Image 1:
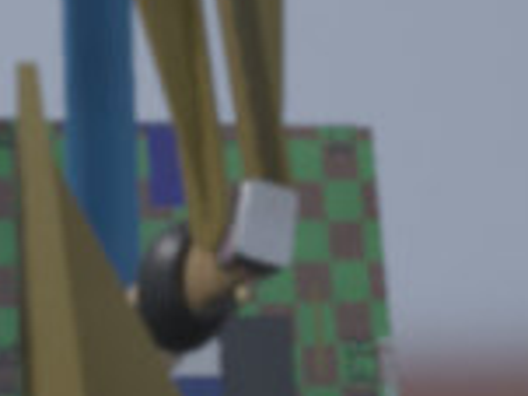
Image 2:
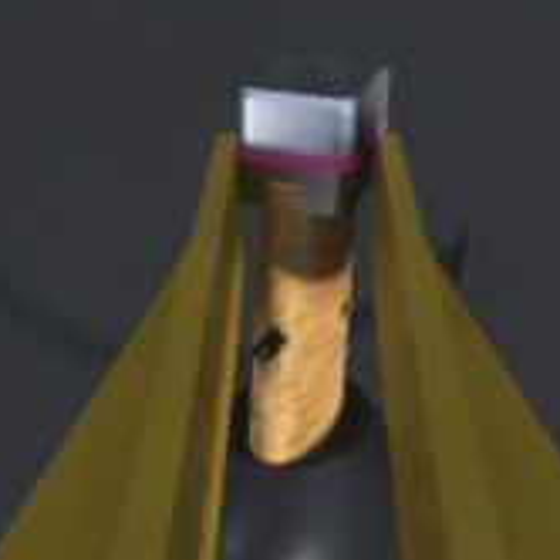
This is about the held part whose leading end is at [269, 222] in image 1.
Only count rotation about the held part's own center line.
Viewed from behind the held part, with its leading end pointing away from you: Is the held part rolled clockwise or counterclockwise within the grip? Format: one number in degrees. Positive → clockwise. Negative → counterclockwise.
-16

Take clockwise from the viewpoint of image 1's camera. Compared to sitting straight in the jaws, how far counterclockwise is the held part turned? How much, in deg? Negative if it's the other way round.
-16

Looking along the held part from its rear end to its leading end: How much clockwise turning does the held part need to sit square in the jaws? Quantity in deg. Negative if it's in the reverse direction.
16

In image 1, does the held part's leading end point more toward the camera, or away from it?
Toward
